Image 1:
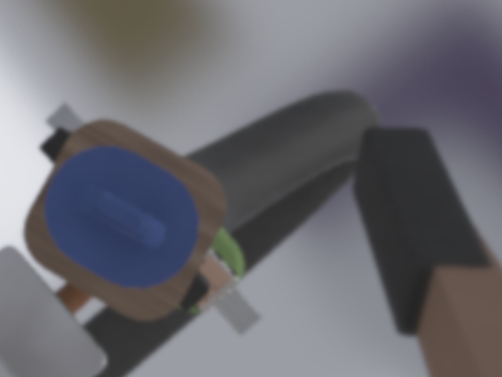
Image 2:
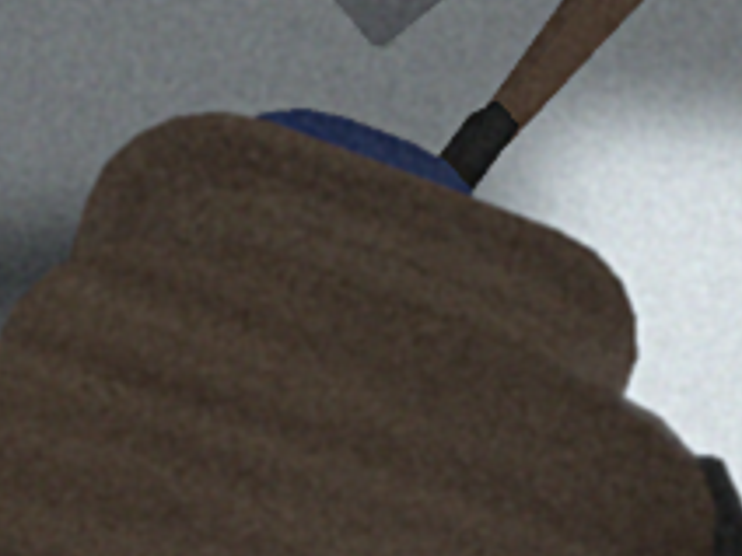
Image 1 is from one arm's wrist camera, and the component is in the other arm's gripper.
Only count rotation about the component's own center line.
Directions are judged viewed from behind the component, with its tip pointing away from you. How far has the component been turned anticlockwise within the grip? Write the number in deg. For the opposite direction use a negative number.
-19
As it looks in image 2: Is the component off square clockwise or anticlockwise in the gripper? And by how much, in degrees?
clockwise, 19°
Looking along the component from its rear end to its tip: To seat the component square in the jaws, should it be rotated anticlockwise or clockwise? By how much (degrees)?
anticlockwise, 19°
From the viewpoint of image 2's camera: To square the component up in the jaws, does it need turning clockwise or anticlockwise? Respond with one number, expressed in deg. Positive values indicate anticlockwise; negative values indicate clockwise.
19
